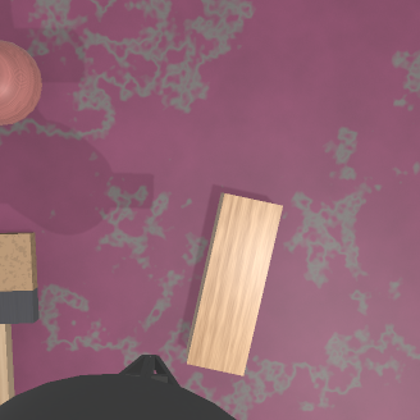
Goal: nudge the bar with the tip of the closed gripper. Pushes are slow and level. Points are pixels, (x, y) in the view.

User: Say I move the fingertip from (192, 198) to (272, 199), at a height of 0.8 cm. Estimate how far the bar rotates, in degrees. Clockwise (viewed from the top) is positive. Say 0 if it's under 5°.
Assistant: 29
